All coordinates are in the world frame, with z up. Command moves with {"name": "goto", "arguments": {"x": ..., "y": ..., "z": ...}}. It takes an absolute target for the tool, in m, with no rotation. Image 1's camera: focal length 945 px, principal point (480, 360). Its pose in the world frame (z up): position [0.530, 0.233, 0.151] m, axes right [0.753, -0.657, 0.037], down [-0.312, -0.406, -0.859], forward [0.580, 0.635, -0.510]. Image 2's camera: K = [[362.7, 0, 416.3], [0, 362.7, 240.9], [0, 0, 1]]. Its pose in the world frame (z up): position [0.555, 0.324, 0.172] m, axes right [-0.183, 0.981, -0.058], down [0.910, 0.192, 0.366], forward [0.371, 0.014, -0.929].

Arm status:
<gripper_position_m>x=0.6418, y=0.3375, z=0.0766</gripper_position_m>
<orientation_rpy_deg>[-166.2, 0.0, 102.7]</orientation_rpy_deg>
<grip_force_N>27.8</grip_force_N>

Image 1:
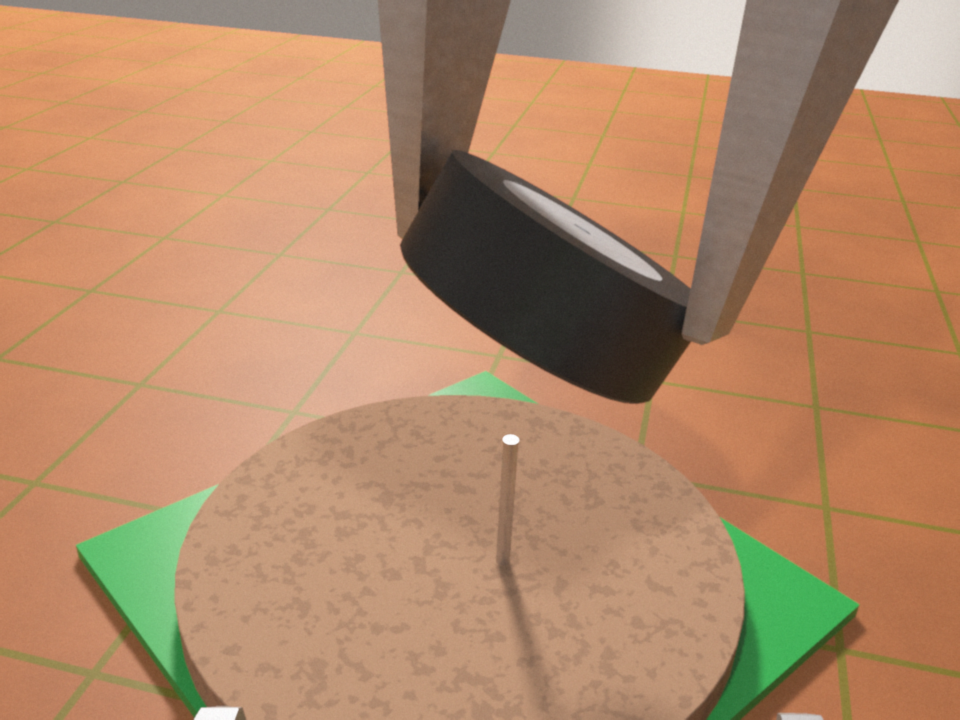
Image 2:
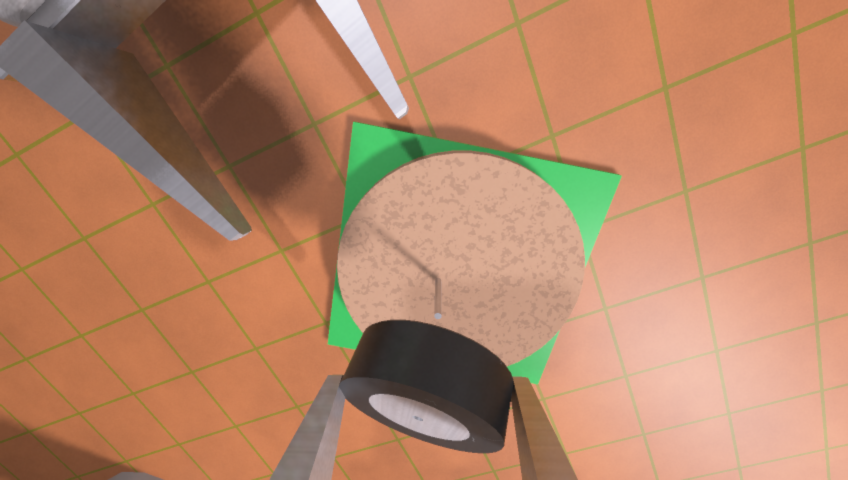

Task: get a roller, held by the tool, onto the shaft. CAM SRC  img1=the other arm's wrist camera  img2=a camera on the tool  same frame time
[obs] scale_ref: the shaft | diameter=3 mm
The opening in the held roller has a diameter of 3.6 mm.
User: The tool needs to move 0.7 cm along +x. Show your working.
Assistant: Now at x=0.6418, y=0.3375, z=0.0766
Move by x=0.0070, y=0.0000, z=0.0000
x: 0.6418 + 0.0070 = 0.6488
y: 0.3375 + 0.0000 = 0.3375
z: 0.0766 + 0.0000 = 0.0766
Answer: {"name": "goto", "arguments": {"x": 0.6488, "y": 0.3375, "z": 0.0766}}
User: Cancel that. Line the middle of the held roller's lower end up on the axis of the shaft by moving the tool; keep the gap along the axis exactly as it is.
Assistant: {"name": "goto", "arguments": {"x": 0.6406, "y": 0.3382, "z": 0.0766}}
